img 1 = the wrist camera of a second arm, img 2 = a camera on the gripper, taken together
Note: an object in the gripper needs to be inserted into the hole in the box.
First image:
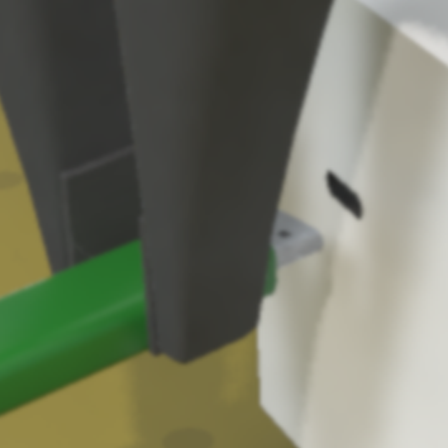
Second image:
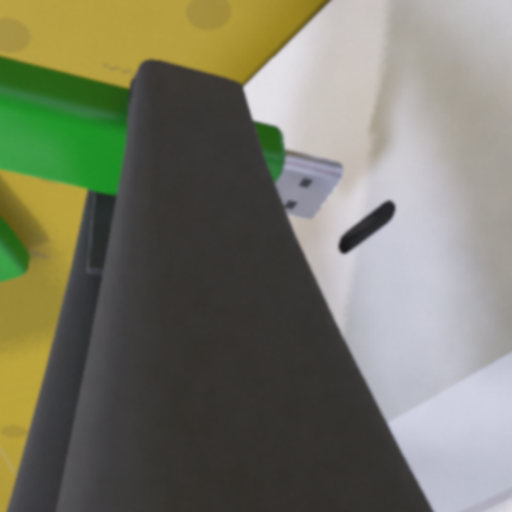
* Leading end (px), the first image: [297, 228]
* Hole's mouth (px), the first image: [344, 194]
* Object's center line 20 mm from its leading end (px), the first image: [138, 296]
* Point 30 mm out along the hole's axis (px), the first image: [59, 258]
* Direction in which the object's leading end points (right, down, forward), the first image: [0.75, -0.42, 0.50]
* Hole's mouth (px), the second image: [366, 227]
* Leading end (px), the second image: [326, 191]
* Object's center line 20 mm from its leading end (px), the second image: [142, 147]
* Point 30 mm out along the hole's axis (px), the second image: [124, 110]
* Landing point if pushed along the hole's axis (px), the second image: [362, 209]
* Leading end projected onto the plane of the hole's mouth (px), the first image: [344, 217]

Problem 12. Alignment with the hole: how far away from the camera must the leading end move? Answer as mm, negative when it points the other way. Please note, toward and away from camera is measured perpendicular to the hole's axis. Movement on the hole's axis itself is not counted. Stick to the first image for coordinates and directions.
-1.2

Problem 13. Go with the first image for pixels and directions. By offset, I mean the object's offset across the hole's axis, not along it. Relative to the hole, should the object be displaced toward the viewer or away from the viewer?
Toward the viewer

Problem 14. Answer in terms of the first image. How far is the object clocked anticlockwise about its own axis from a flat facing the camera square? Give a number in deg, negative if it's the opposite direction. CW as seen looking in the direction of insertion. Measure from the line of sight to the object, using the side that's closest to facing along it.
-34

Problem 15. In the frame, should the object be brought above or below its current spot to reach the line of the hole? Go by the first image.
Above

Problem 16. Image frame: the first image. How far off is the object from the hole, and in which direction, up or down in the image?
2.2 mm down

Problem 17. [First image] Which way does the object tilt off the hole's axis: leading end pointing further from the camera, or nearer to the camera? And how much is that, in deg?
14 degrees further

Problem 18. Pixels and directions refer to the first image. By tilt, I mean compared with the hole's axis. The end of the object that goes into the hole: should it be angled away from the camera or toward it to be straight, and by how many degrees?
Toward the camera, 14°

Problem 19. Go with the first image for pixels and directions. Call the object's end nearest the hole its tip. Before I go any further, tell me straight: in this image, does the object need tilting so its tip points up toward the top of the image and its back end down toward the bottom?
No

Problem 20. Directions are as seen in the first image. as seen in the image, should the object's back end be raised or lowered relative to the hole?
it should be raised.

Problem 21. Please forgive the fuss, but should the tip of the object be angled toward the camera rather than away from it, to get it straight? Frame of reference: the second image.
No

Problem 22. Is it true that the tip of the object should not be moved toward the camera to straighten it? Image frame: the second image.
Yes

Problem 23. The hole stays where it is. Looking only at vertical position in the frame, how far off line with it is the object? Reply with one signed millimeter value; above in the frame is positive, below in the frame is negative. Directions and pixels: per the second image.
+1.5 mm
